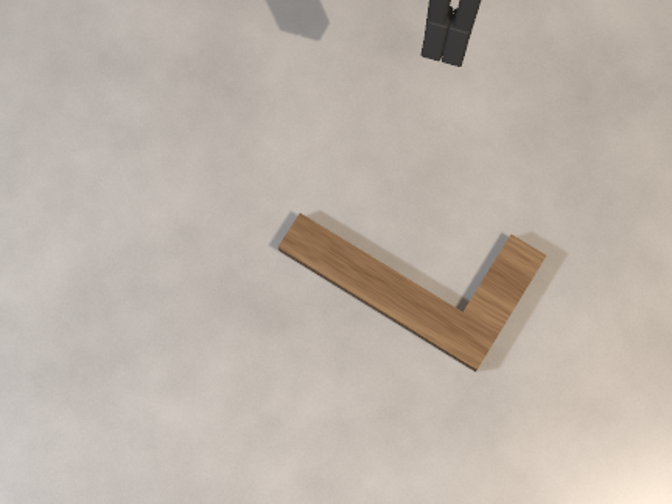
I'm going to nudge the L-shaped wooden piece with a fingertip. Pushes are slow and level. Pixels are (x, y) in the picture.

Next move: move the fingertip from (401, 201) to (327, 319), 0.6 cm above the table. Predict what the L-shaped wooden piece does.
It slides, and turns counterclockwise by about 35° (seen from above).
